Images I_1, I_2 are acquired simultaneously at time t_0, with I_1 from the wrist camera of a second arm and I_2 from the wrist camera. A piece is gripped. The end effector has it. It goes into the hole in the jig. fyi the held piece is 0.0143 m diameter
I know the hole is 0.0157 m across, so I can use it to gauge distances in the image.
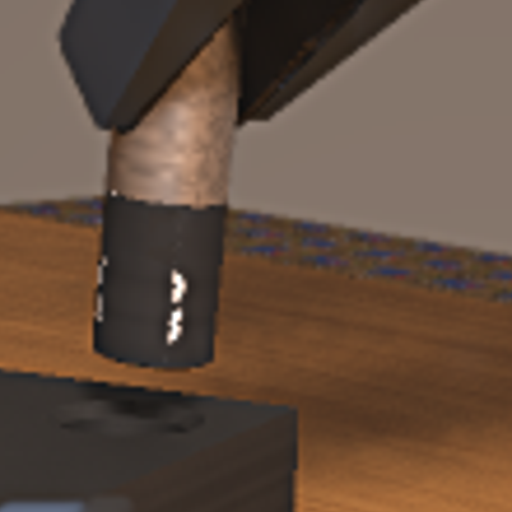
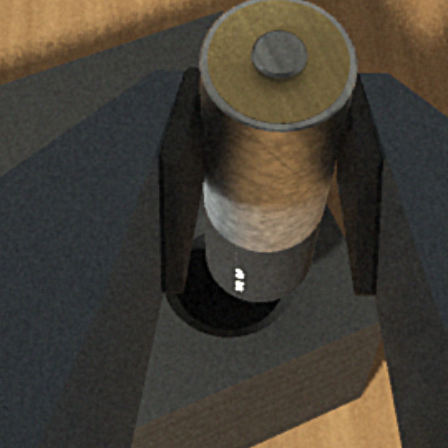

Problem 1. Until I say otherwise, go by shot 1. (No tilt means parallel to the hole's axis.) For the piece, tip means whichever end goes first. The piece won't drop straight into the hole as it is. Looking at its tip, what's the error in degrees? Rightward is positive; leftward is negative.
-3.9°
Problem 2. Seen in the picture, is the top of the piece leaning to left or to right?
right
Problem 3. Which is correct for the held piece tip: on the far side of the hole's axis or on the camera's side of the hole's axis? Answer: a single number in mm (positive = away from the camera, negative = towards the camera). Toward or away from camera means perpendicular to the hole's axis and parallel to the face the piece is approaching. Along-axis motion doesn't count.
2.5
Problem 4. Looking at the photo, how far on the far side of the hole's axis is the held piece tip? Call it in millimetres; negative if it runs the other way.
2.5
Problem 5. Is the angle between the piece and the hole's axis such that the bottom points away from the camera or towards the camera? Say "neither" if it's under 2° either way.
away
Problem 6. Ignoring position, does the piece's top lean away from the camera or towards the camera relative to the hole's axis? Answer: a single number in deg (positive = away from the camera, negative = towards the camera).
-2.9
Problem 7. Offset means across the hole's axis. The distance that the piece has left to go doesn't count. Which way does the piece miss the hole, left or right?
right
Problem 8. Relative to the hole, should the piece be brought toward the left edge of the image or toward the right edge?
It should be brought toward the left edge.
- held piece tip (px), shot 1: (152, 355)
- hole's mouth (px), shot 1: (124, 417)
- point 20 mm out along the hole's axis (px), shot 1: (127, 248)
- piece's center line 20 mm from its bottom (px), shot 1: (167, 187)
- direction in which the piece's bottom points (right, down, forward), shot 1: [-0.13, 0.93, 0.33]
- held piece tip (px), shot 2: (259, 251)
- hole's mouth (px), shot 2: (229, 272)
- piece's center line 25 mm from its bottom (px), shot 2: (267, 174)
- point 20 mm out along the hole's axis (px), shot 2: (228, 206)
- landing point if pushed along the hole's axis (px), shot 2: (258, 272)
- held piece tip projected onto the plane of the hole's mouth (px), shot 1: (151, 413)
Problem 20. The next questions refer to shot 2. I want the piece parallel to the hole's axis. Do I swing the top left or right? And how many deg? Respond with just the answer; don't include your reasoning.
1.2° left
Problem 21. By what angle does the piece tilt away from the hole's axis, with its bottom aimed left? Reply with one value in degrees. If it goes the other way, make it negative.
1.2
